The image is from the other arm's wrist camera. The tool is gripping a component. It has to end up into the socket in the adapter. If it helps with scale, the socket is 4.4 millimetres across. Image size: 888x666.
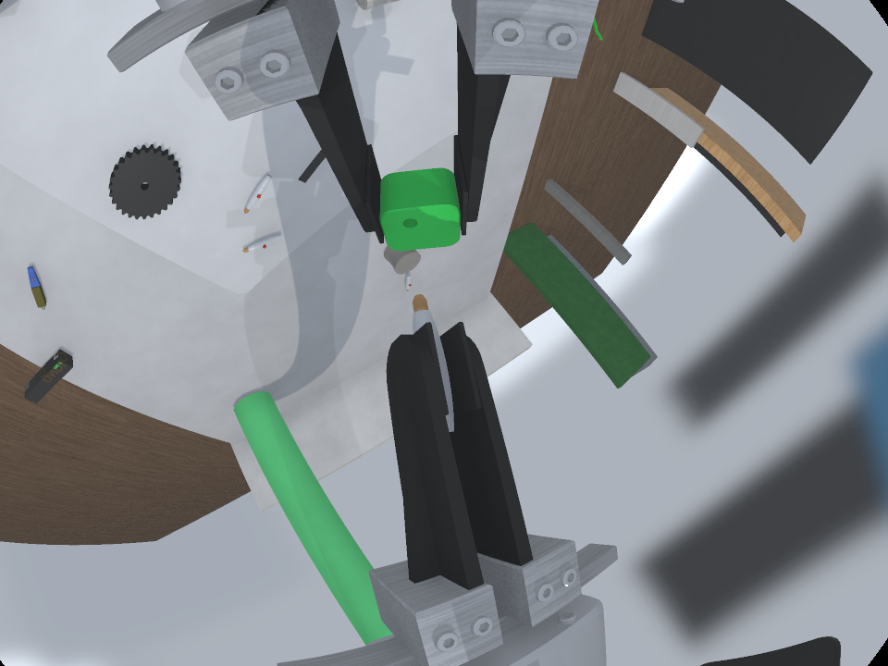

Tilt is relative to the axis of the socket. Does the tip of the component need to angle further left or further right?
Further right

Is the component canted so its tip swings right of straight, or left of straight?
Left

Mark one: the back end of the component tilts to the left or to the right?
right

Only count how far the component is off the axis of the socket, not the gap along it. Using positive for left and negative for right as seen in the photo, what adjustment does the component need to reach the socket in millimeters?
+1.2 mm

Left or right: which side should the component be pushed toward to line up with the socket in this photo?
left

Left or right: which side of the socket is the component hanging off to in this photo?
right

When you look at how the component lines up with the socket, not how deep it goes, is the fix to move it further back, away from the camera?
No

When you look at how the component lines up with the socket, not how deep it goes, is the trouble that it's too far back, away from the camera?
Yes

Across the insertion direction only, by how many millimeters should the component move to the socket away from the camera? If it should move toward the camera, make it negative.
-1.9 mm
